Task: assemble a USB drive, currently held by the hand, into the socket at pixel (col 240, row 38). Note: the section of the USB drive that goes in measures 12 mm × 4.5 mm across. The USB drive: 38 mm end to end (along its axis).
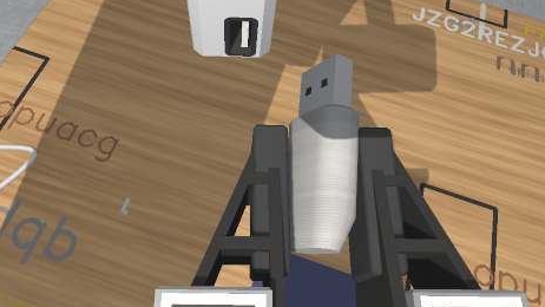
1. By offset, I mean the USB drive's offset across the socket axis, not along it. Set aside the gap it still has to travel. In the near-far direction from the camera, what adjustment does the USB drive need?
Move it nearer the camera.

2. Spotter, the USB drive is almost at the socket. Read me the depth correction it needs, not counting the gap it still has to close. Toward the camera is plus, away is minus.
+4.4 mm

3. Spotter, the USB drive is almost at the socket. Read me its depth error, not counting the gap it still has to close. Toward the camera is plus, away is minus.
-4.4 mm

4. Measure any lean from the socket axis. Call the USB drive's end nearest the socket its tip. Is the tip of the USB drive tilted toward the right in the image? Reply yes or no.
yes

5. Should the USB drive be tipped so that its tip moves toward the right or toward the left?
Its tip should move toward the left.

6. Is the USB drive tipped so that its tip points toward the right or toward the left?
Its tip points toward the right.

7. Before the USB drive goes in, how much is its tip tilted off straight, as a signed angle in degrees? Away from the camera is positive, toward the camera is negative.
-1.9°

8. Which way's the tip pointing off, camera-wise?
Toward the camera.

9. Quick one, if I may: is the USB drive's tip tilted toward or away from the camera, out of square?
Toward

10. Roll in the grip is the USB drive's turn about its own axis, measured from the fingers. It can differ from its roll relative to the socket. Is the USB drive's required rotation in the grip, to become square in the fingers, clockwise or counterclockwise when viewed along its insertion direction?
Counterclockwise

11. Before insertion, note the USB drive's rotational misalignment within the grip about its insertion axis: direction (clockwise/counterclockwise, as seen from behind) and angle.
Clockwise, 28.1°

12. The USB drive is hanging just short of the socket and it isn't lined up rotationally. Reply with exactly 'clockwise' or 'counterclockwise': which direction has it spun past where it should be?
clockwise

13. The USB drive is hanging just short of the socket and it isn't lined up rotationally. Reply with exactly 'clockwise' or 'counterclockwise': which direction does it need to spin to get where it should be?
counterclockwise

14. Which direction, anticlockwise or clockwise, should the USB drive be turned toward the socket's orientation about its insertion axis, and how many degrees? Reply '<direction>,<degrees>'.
anticlockwise,28.2

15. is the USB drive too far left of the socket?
no
